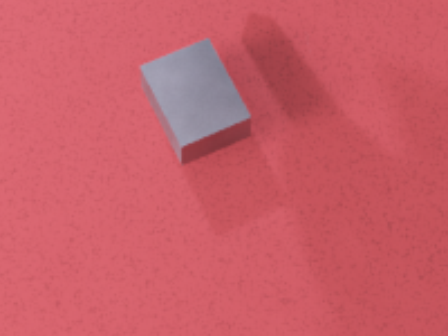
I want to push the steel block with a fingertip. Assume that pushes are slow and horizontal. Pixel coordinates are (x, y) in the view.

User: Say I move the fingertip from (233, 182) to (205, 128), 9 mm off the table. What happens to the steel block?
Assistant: It slides along with almost no turn.

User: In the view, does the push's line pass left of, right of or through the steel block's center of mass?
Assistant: Through it

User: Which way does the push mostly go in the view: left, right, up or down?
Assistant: up
